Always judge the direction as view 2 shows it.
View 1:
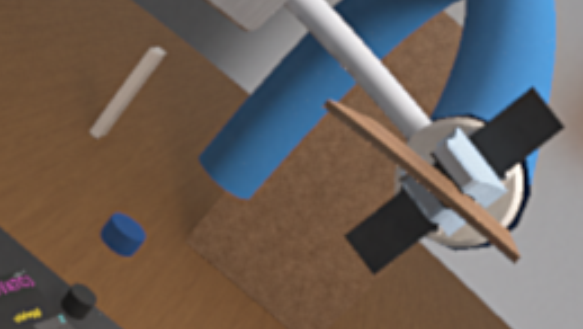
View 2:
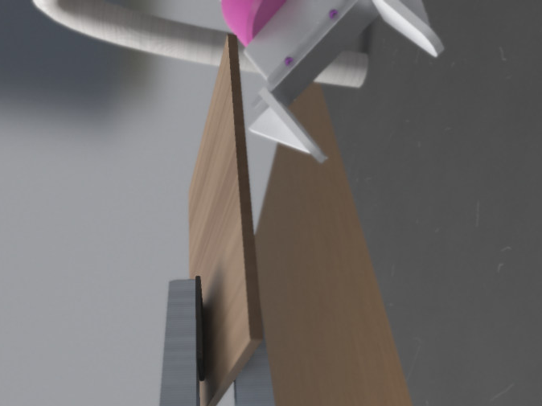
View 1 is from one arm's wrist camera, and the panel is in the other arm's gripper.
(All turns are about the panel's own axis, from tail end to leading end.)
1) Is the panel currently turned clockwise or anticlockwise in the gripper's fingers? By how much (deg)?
clockwise, 13 degrees

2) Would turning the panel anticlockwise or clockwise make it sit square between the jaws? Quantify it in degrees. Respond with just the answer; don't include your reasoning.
anticlockwise, 13 degrees
